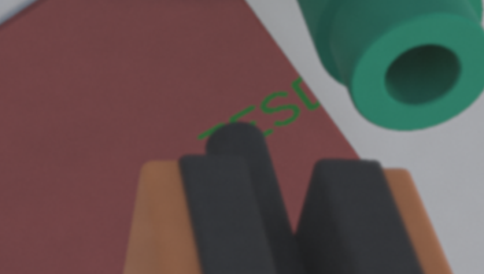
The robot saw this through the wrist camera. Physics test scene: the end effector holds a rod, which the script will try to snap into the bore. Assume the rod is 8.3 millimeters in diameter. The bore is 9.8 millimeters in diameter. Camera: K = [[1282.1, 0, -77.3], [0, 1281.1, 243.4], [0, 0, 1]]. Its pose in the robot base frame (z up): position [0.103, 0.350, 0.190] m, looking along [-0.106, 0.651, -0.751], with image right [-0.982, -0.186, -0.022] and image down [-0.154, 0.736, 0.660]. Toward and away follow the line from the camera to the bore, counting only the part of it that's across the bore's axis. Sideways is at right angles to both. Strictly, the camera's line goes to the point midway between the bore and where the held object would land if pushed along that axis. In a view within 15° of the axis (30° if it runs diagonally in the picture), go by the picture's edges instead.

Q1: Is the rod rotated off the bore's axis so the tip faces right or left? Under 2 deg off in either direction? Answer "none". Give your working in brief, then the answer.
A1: Tip at [235, 145]
10 mm back along its center line: [247, 191]
If it were straight, that would be at [247, 191]
The difference has a component of 0.0 px left
At about 7.75 px/mm, that's 0.0 / 7.75 = 0.0 mm
Its back end leans asin(0.0 / 10) = 0° that way
Final answer: none
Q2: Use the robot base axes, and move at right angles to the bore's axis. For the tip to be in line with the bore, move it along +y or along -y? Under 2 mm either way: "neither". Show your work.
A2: Move right ≈ 25.8 mm, along [-0.79, -0.61, 0.00]
Move farther from the camera ≈ 1.6 mm, along [-0.61, 0.79, 0.00]
y: 25.8 × -0.61 + 1.6 × 0.79 = -14.5 mm
Final answer: -y
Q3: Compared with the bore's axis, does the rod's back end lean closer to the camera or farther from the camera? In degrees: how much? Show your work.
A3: If it were straight, the rod would be seen about 39° from end-on
It's seen about 38° from end-on
Its back end leans 39 - 38 = 1° closer to the camera, so its tip points farther from the camera
Final answer: closer, 1 deg
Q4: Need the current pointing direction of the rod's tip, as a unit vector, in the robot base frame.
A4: [0.00, 0.00, -1.00]
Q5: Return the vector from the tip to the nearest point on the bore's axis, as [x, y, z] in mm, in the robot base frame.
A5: [-21.4, -14.5, 0.0]
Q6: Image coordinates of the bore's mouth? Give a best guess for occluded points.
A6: [421, 76]
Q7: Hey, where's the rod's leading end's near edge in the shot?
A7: [225, 124]
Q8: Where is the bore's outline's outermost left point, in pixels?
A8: [385, 89]
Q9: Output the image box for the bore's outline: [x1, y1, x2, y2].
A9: [384, 45, 459, 105]
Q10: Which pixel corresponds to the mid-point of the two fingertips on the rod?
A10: [260, 234]
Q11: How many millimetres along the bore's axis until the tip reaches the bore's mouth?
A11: 2.4 mm
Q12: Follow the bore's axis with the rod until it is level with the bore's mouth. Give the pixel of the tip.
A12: [232, 135]
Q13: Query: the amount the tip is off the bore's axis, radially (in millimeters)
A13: 25.8 mm
